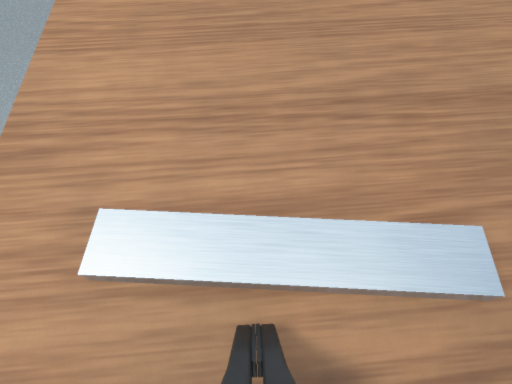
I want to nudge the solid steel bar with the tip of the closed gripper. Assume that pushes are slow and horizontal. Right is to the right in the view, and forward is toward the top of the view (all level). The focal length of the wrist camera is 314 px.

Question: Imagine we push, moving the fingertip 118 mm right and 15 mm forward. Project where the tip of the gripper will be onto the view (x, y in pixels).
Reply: [499, 296]

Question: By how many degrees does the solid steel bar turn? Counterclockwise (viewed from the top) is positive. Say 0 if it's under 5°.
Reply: 0
